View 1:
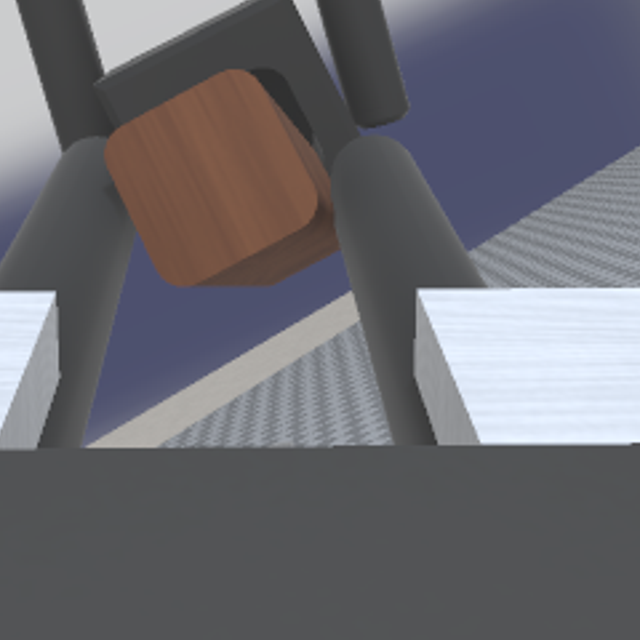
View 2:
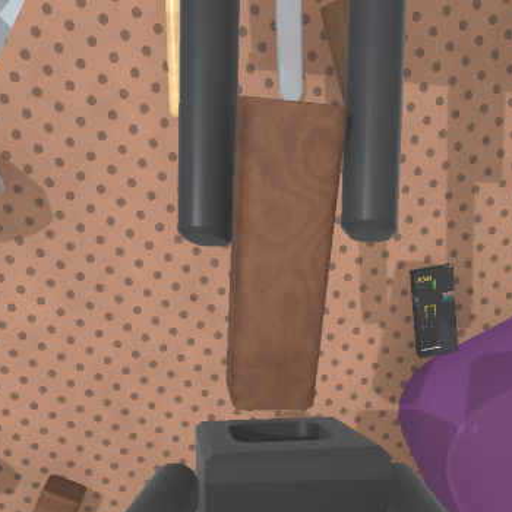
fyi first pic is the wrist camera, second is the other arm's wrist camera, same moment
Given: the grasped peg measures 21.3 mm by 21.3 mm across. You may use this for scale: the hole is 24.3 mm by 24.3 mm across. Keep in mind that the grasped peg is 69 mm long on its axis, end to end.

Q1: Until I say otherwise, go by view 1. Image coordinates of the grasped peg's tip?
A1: (281, 213)
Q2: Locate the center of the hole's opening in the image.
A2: (246, 144)
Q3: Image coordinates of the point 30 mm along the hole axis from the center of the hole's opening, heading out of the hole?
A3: (248, 174)
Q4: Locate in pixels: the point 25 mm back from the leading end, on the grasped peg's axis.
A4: (261, 203)
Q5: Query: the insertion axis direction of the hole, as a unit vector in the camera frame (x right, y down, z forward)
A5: [-0.01, -0.10, 1.00]
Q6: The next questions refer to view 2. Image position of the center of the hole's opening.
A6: (278, 431)
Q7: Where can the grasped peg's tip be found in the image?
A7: (268, 391)
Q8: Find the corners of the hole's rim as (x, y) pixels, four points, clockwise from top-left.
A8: (225, 424), (314, 421), (338, 438), (235, 443)
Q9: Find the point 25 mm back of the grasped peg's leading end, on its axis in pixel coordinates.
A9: (275, 301)
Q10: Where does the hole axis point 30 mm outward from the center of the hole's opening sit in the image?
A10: (278, 309)
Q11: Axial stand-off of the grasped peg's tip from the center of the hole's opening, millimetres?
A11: 8.4 mm
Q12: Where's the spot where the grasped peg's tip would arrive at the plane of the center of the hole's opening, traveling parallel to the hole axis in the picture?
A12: (268, 422)
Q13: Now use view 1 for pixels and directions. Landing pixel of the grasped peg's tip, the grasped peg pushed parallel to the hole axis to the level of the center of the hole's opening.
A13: (279, 203)
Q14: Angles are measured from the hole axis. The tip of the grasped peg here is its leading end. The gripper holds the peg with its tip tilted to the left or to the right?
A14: The tip is tilted to the right.
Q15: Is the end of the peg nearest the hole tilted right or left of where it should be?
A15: right
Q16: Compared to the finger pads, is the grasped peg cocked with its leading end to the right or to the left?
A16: right
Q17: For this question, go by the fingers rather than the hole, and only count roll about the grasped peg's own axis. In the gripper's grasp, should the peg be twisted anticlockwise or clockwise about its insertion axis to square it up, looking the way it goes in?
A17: Clockwise
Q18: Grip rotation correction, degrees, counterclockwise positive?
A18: -27°
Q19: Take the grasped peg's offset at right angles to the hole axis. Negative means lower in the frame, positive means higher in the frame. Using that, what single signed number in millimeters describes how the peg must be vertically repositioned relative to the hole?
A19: +11.3 mm
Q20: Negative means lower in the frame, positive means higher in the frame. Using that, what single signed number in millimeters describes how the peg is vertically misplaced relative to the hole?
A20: -11.3 mm
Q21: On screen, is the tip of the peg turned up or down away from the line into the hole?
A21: down
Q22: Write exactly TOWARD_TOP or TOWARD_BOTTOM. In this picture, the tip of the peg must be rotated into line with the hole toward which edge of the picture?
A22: TOWARD_TOP
